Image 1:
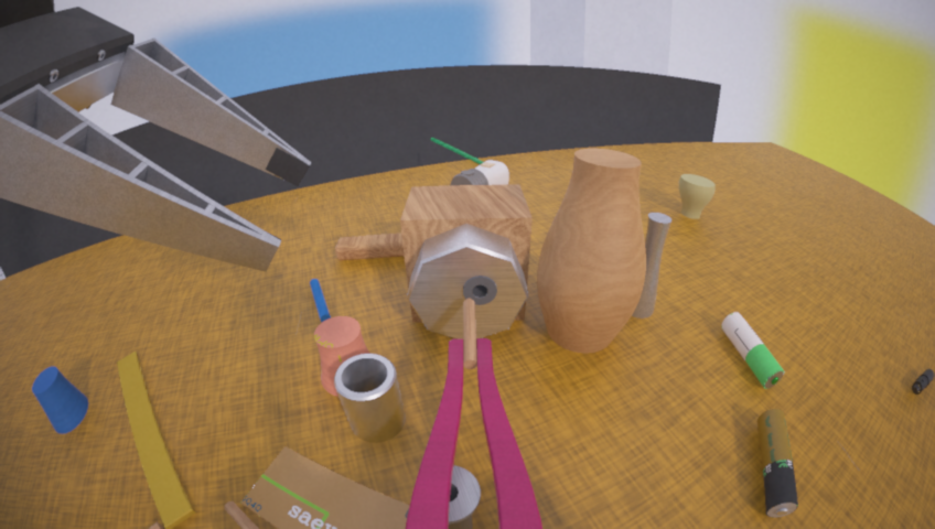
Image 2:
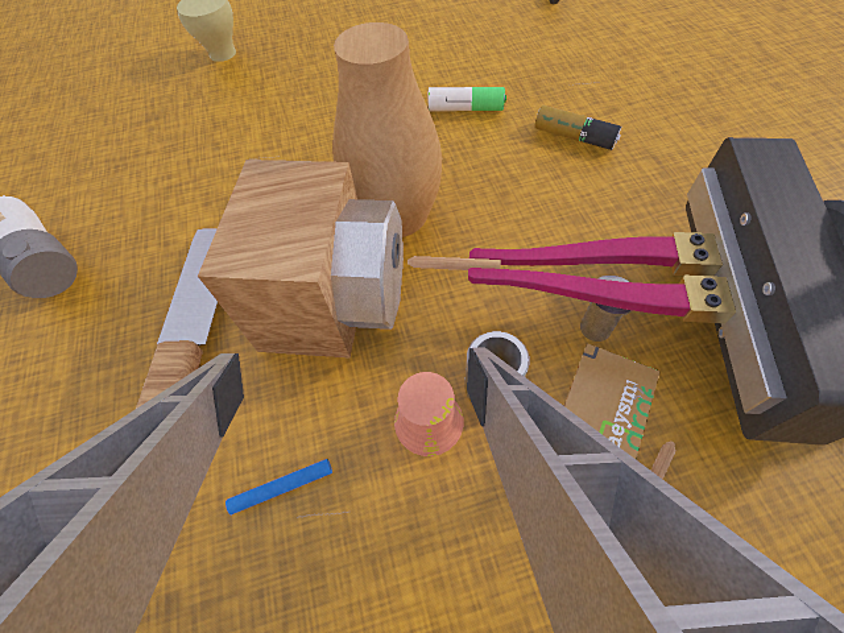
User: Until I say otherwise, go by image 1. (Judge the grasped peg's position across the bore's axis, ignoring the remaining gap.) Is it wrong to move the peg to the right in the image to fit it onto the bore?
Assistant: No
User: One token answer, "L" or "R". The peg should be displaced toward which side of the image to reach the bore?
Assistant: R
